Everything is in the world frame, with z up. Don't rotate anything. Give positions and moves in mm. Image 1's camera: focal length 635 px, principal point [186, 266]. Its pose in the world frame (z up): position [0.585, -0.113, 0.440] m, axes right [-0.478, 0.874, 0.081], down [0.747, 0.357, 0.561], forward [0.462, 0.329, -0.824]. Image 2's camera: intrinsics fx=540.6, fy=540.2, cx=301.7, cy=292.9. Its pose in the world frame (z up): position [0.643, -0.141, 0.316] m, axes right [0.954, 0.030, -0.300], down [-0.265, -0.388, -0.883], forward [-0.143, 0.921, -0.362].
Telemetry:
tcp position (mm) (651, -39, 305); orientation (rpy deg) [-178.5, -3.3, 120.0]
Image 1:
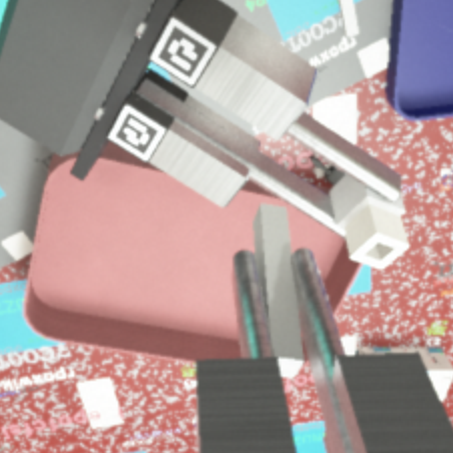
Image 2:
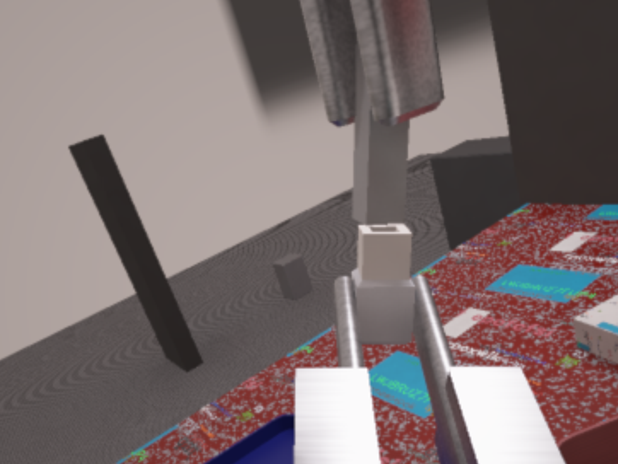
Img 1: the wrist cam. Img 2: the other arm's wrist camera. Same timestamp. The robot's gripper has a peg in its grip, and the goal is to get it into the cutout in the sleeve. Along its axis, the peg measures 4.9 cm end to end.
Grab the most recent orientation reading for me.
[-178.5, -3.3, 120.0]

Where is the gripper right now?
(651, -39, 305)
